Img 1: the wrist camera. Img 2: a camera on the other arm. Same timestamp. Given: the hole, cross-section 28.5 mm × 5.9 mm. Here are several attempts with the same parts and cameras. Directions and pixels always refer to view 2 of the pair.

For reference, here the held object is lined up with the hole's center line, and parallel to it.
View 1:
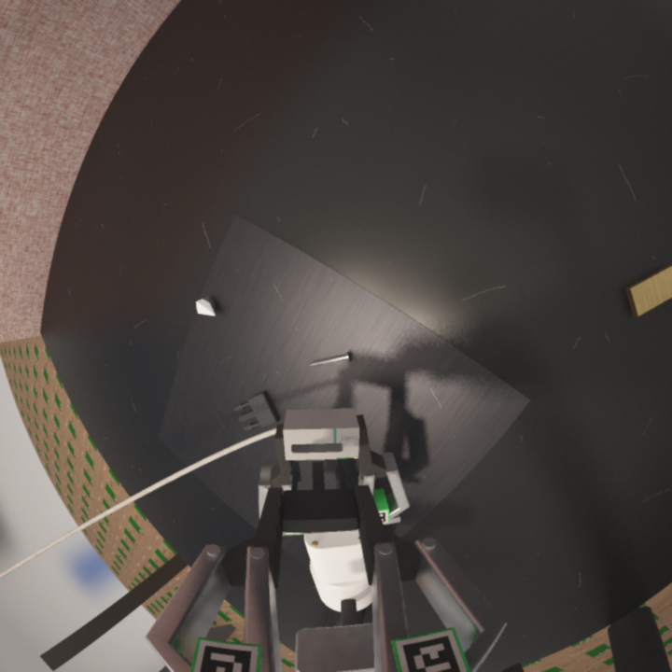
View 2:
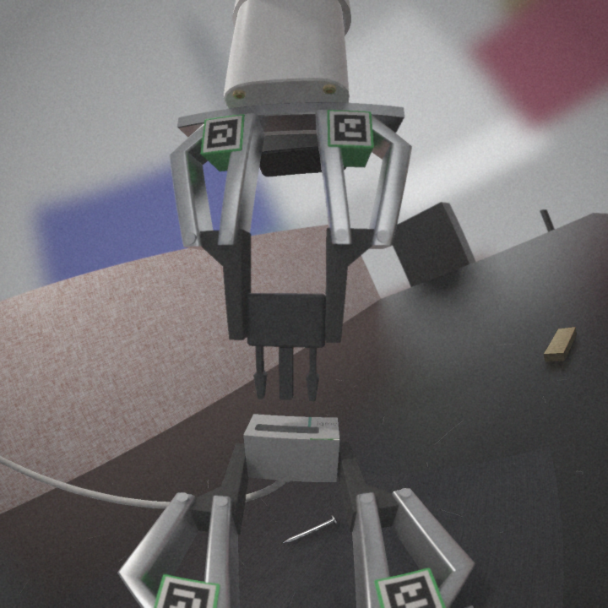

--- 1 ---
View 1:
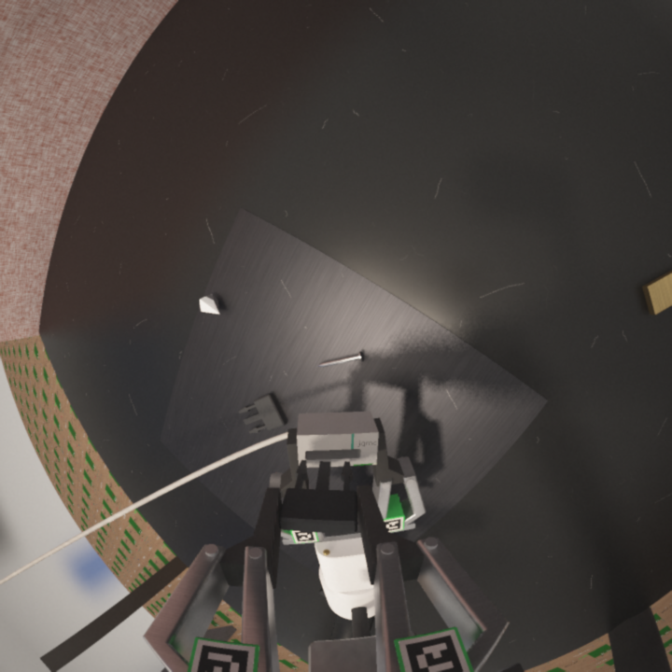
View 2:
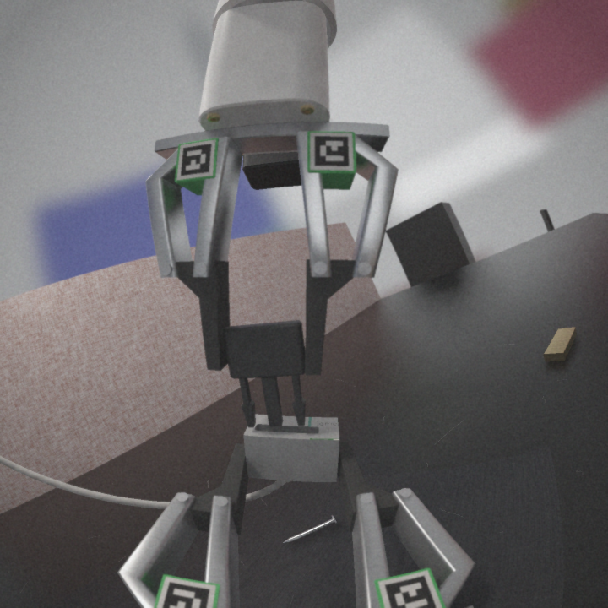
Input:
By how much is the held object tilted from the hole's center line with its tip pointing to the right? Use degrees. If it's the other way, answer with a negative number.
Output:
7
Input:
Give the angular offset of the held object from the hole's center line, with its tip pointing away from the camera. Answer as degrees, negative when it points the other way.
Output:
-1

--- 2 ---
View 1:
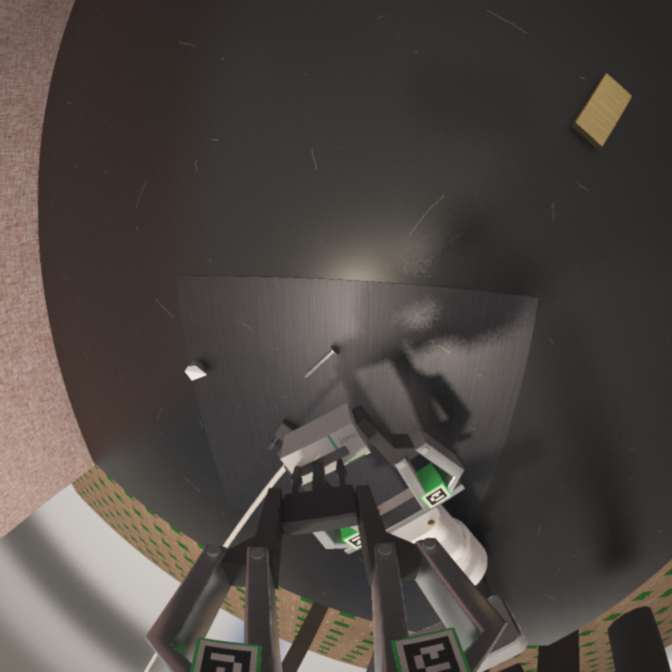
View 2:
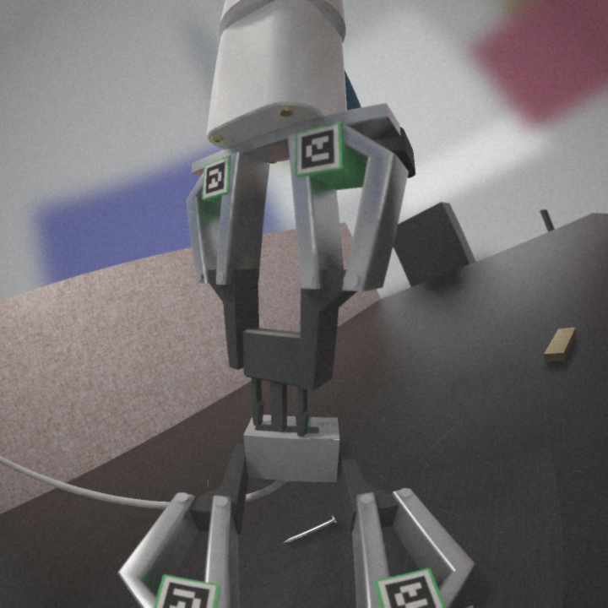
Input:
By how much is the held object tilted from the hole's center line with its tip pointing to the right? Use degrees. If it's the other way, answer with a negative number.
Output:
0
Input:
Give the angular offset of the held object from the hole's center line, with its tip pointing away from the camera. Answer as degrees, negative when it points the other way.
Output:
-1

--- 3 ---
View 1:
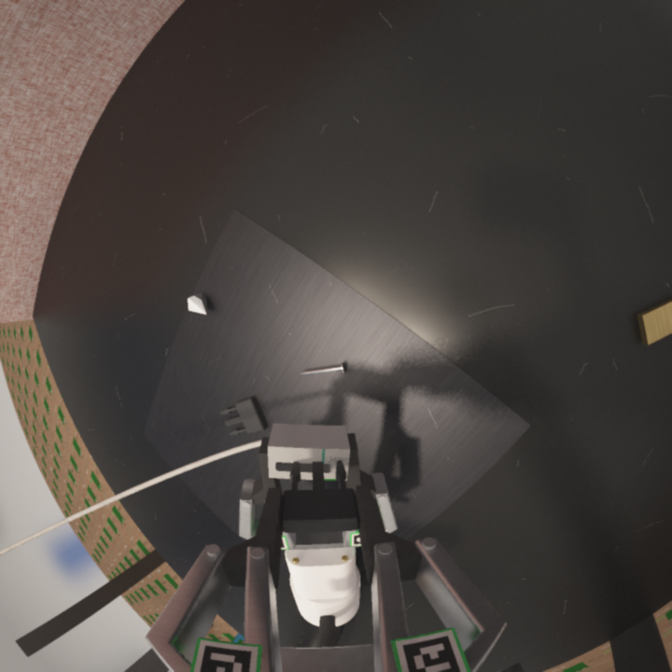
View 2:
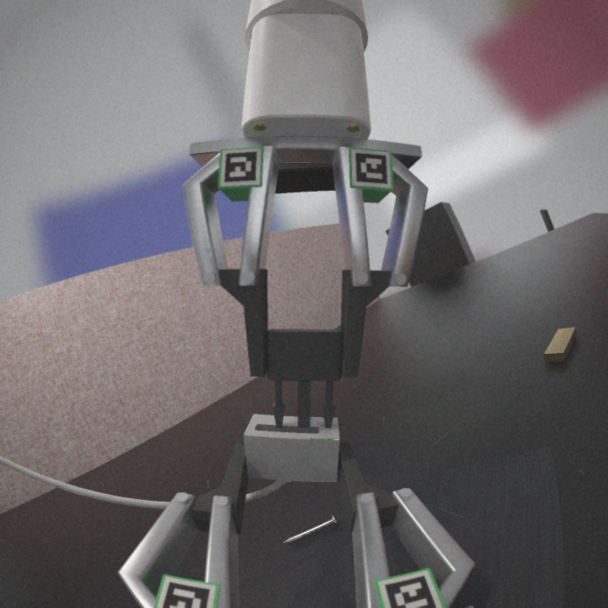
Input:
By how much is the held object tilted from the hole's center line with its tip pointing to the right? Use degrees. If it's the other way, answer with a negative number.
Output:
0
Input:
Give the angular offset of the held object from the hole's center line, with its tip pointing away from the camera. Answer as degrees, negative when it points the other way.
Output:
0

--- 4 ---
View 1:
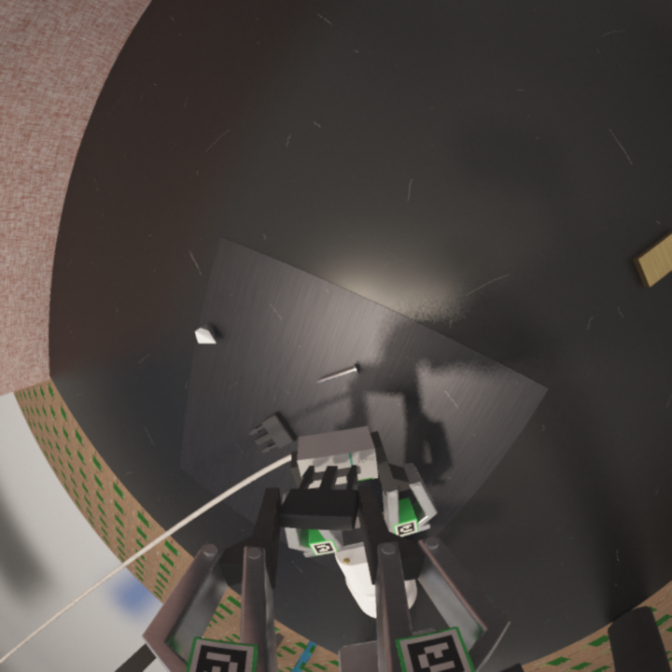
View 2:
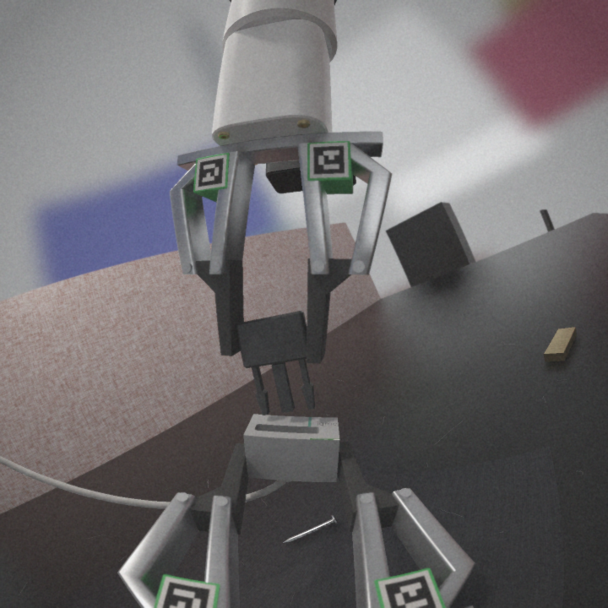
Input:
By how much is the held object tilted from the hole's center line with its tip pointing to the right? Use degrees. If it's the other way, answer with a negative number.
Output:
11
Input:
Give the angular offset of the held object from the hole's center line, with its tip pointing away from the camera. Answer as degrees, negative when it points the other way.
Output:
-9

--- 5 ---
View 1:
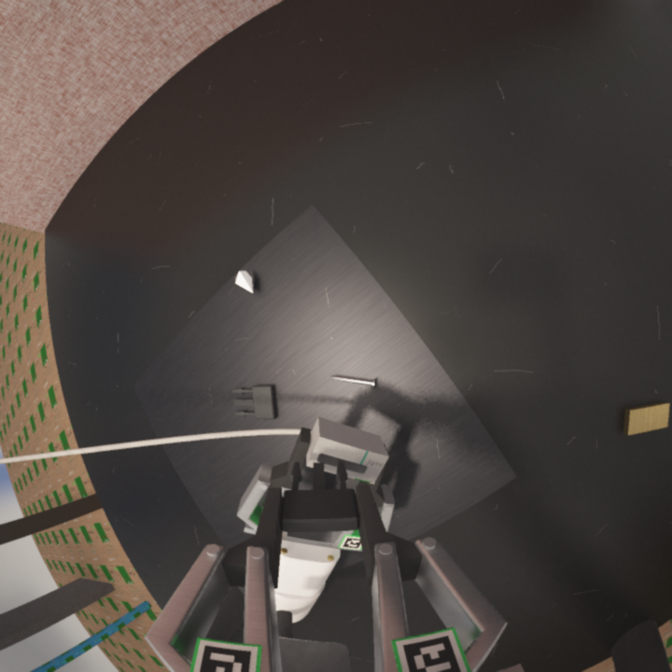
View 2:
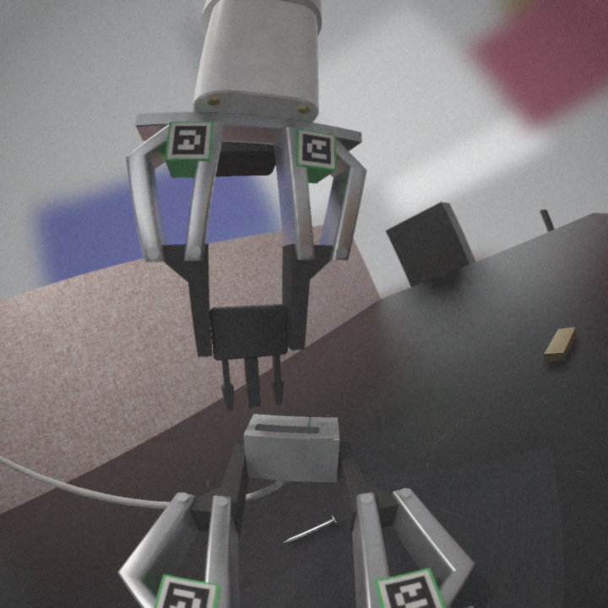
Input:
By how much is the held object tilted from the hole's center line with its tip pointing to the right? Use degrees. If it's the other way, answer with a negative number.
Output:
1
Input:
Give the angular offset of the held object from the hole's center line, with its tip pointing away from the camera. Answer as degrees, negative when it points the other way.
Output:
0
